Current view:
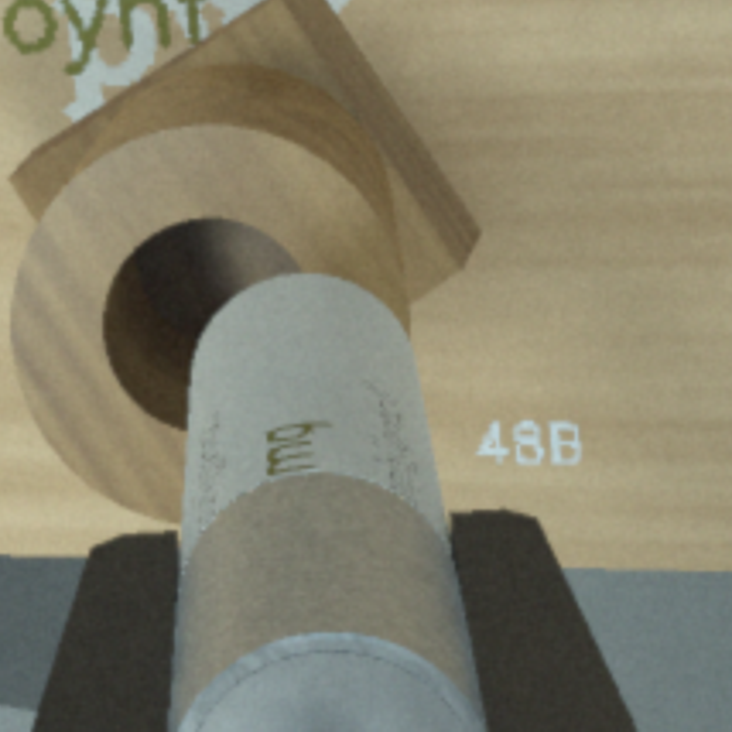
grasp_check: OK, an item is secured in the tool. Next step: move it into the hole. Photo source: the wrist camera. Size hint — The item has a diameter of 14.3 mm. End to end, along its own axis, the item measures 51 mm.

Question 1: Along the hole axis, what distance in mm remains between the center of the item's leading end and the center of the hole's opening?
Can't tell exactly from nearly end-on: roughly 16 to 36 mm. A side view would help.

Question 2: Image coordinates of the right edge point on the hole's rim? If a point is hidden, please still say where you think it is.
(317, 326)

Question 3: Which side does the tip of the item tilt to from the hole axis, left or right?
Left

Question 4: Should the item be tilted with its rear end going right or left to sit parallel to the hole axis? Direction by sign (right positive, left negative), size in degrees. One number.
-2

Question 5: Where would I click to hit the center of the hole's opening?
(209, 325)

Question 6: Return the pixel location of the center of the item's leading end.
(304, 381)

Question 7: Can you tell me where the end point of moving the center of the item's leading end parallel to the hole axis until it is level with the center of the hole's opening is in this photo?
(308, 305)

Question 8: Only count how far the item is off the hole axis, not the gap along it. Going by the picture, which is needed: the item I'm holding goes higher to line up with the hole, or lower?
lower

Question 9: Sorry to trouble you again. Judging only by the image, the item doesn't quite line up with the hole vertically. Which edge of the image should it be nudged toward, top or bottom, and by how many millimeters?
Bottom, 1.5 mm

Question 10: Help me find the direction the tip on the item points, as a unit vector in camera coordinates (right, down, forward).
[-0.01, -0.10, 0.99]

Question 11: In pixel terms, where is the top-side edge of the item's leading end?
(304, 271)

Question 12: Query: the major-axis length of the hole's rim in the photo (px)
217 px

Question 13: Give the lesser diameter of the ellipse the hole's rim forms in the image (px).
213 px

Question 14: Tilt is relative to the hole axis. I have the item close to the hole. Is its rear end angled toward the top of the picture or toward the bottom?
Bottom

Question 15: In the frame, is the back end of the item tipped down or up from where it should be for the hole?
down

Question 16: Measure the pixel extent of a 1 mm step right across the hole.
13.7
